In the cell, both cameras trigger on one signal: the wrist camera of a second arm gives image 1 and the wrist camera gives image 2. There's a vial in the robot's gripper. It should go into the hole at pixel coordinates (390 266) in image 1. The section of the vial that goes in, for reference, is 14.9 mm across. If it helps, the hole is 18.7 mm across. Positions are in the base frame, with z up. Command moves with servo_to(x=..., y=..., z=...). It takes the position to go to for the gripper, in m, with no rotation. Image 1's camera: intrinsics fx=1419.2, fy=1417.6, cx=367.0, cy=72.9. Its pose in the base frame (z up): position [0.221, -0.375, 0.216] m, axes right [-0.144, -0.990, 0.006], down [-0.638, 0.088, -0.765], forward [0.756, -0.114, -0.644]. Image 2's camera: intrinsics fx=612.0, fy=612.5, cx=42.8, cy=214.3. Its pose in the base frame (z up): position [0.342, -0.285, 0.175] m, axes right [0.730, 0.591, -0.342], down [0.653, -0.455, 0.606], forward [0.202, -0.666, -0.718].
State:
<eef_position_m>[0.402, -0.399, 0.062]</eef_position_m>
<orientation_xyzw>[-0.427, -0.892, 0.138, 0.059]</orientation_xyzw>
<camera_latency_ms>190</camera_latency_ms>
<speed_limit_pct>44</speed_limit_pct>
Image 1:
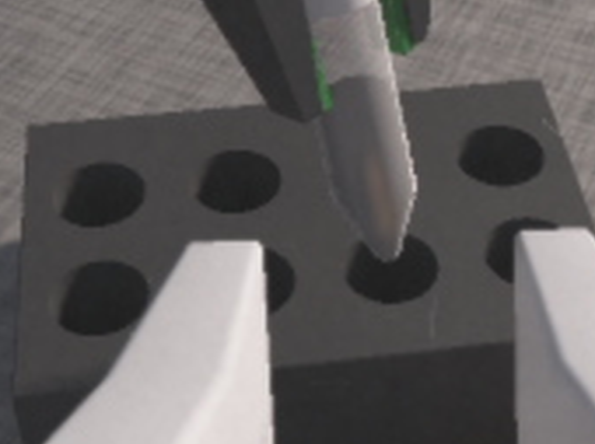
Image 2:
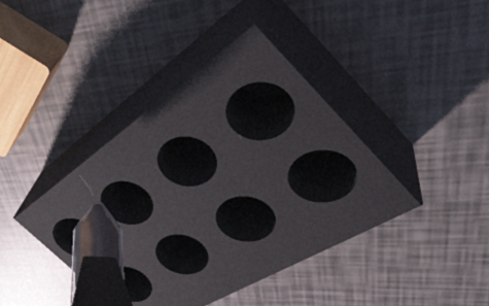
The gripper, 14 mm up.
servo_to(x=0.402, y=-0.399, z=0.076)
